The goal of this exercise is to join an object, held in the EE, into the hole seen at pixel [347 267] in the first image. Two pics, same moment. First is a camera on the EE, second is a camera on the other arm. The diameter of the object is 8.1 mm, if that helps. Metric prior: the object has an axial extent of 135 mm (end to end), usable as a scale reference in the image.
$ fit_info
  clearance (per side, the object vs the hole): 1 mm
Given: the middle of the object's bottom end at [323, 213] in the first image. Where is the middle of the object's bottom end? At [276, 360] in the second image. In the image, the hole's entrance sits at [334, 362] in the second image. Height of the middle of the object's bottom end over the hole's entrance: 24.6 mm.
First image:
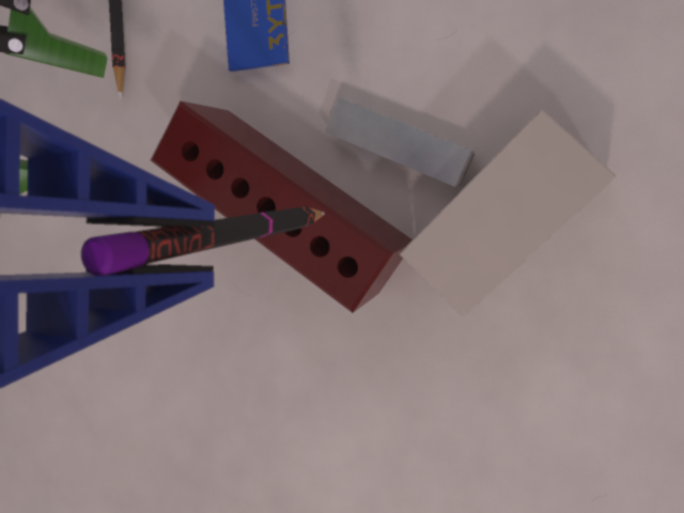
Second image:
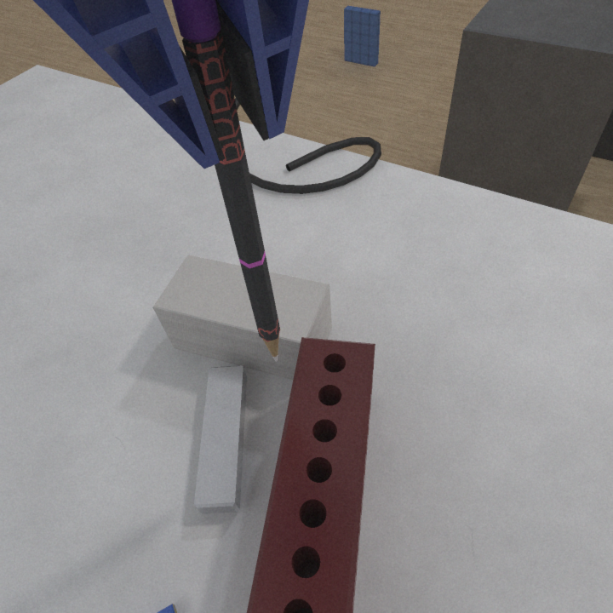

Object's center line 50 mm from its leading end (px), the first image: [272, 222]
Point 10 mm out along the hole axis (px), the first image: [340, 270]
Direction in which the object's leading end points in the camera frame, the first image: [0.34, -0.12, 0.93]
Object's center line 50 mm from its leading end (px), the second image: [256, 276]
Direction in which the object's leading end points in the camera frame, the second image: [0.07, 0.62, 0.78]
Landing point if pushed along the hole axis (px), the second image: [283, 390]
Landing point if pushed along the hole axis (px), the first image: [342, 209]

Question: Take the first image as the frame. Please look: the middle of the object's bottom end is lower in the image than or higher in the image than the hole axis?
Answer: Higher

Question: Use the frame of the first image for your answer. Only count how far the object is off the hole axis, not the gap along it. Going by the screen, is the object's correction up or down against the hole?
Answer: The correction is down on the screen.

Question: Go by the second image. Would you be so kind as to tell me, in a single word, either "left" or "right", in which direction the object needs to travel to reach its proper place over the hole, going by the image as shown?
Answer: right

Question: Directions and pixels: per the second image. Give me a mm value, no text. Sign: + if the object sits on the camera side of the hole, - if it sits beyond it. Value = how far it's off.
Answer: 10.5
